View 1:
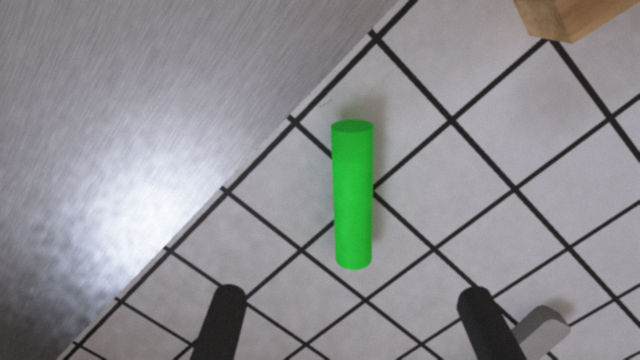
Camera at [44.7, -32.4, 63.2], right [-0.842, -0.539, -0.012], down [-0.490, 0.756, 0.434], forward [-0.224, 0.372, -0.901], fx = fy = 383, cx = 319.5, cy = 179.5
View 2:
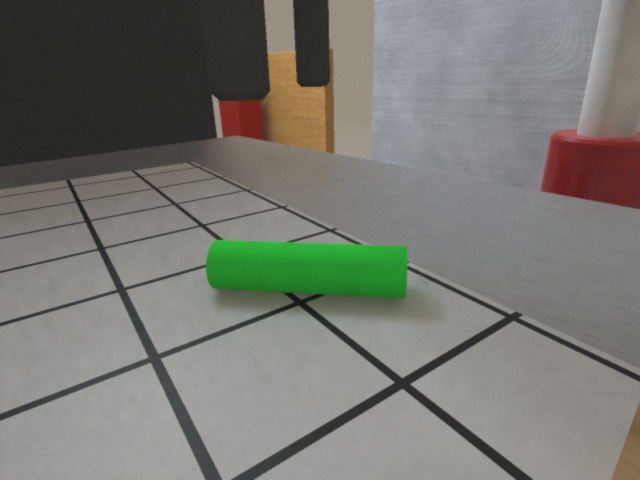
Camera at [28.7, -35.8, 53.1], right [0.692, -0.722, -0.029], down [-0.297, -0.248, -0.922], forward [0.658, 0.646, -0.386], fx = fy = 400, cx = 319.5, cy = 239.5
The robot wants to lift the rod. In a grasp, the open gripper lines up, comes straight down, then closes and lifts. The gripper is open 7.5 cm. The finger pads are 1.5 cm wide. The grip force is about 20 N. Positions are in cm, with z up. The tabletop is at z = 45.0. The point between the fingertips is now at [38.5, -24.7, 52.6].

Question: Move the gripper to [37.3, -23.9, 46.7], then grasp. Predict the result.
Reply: It slips out of the fingers as they lift.

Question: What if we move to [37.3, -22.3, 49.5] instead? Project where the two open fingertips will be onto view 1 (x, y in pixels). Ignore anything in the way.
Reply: [258, 293] and [420, 295]

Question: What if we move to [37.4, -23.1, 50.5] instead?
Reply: [262, 296] and [436, 298]

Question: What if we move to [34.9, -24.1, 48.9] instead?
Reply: [323, 282] and [481, 283]

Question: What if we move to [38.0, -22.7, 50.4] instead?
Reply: [245, 297] and [418, 298]

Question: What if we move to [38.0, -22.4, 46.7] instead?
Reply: [257, 251] and [400, 252]

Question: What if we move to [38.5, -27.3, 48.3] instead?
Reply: [293, 188] and [466, 189]

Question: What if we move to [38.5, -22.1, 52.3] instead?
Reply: [218, 333] and [409, 335]
